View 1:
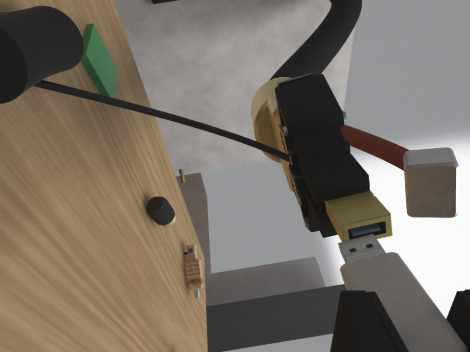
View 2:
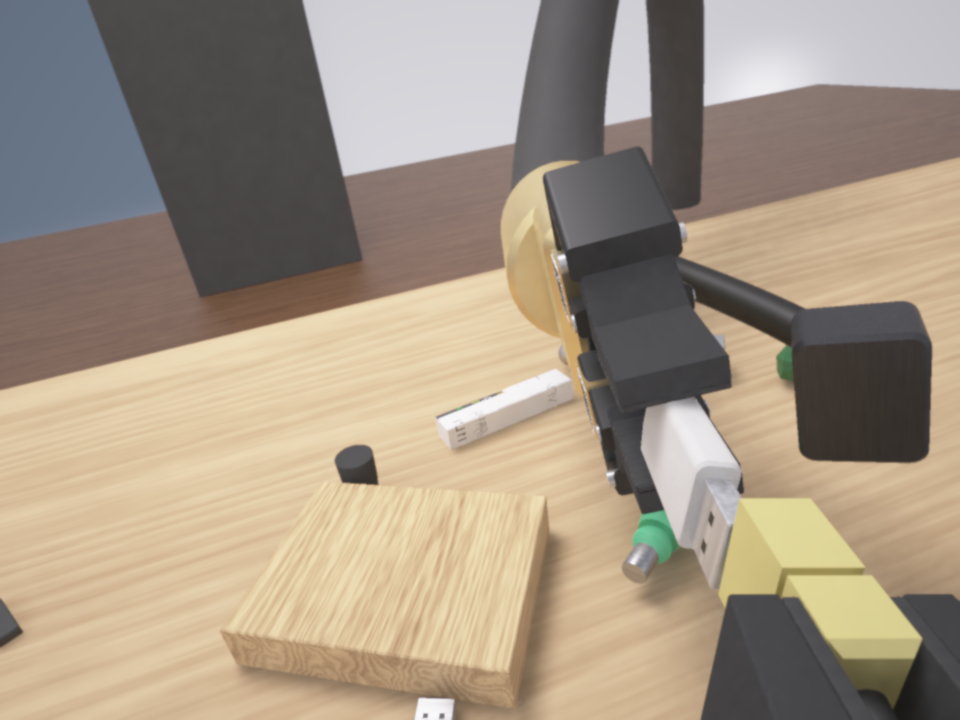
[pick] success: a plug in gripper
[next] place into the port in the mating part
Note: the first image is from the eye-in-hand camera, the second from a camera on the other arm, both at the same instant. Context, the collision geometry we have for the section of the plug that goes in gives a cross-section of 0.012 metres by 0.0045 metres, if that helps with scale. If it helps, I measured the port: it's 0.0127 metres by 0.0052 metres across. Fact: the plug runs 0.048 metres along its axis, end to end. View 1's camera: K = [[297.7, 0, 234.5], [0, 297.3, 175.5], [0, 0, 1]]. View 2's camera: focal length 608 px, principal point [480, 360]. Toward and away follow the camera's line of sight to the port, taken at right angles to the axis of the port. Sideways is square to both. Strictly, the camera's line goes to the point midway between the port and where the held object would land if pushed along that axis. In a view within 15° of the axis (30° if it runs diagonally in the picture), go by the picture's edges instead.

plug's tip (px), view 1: [356, 243]
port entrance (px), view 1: [367, 231]
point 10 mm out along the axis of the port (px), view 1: [379, 249]
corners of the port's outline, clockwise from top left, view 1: [347, 229], [385, 220], [386, 233], [349, 241]
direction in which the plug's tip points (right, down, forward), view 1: [0.05, -0.39, 0.92]
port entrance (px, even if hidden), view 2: [761, 546]
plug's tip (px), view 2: [734, 559]
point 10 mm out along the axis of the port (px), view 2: [733, 501]
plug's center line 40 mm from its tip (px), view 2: [667, 425]
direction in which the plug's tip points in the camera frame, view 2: [-0.04, 0.39, -0.92]
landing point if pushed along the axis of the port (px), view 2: [741, 572]
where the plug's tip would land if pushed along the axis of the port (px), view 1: [353, 238]
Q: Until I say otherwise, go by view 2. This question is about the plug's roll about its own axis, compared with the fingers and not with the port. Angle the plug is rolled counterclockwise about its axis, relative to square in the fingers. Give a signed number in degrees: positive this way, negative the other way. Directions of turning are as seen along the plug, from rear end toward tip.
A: 19
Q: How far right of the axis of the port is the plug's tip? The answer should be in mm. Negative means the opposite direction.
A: -4
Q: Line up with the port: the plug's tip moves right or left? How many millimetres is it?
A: right, 4 mm
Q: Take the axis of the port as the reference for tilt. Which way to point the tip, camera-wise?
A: Away from the camera.
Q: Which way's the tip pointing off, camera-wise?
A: Toward the camera.
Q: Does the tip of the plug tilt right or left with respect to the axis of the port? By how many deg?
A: left, 1 degree
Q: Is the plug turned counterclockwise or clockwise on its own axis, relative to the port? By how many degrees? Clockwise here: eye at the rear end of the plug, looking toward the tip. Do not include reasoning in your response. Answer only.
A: counterclockwise, 4 degrees
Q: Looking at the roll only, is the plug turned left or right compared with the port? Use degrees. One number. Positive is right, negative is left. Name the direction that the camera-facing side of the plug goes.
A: 4
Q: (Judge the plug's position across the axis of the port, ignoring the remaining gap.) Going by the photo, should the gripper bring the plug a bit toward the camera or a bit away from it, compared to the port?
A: A bit toward the camera, 3 mm.
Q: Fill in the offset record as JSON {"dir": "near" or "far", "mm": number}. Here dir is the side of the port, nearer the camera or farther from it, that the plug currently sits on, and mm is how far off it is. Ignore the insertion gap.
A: {"dir": "far", "mm": 3}
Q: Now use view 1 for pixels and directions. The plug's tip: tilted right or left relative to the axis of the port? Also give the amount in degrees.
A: right, 1 degree
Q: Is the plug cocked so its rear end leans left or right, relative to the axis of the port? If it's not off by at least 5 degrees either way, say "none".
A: none
